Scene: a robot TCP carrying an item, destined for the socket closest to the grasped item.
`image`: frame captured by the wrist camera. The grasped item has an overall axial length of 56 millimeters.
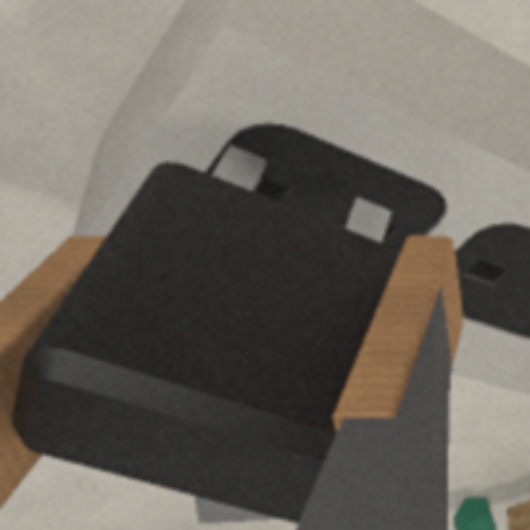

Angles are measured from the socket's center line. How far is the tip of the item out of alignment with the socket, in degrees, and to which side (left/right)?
13 degrees, right

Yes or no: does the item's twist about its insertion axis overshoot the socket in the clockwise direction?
No

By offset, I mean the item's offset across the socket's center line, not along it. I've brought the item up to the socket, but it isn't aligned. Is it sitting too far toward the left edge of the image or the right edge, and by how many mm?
The left edge, 2 mm

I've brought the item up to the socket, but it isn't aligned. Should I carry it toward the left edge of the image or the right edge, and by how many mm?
The right edge, 2 mm

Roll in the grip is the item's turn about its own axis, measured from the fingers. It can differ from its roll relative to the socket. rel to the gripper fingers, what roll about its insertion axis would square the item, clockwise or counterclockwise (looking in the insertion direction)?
counterclockwise

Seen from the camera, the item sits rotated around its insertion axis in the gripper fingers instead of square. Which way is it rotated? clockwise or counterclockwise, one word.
clockwise

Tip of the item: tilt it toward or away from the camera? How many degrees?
Toward, 7°

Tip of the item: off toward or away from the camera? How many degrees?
Away, 7°

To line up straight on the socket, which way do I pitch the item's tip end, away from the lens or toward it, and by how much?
Toward the lens, 7°

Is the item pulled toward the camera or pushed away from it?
pulled
